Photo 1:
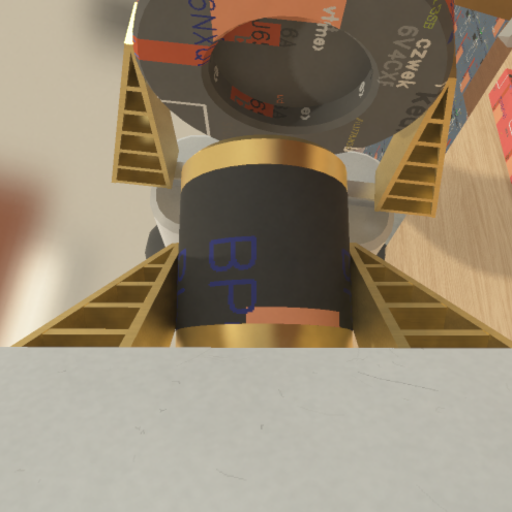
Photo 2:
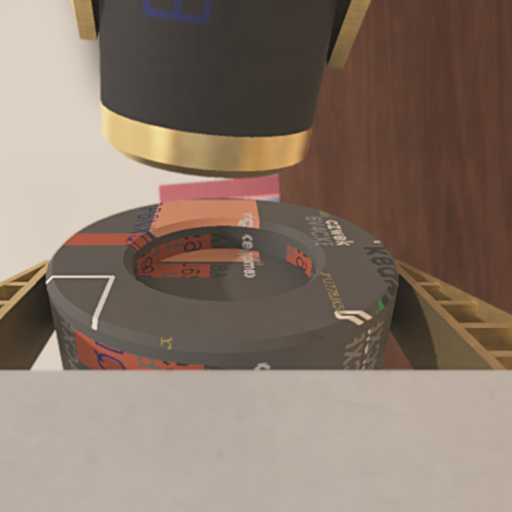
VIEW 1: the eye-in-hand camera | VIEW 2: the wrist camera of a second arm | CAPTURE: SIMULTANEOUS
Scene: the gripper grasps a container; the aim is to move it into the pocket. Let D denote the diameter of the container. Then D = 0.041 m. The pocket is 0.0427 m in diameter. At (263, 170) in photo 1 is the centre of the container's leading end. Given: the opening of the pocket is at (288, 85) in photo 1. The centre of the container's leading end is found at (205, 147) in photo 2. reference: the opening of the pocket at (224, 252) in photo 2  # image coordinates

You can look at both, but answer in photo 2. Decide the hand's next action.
Swing the container's back end 6.1° left and 3.1° to the far side, pivoting on its leading end. Move the container 4 mm right and 2 mm to the far side. Then guide it straight in.
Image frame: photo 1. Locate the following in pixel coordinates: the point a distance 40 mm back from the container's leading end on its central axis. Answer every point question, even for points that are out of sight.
(263, 328)
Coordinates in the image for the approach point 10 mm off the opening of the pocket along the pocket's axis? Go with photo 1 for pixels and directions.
(285, 119)
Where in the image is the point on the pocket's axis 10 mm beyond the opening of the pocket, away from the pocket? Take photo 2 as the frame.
(224, 210)
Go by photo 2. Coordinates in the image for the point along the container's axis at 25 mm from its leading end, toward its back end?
(217, 5)
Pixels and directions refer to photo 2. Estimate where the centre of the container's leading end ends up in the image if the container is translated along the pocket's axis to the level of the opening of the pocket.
(207, 255)
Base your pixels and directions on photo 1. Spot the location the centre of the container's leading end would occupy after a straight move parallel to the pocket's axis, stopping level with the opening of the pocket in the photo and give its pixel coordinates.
(273, 88)
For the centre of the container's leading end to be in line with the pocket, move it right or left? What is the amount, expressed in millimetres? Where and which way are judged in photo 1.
Right, 4 mm
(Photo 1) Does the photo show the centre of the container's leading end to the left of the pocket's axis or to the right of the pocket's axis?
Left
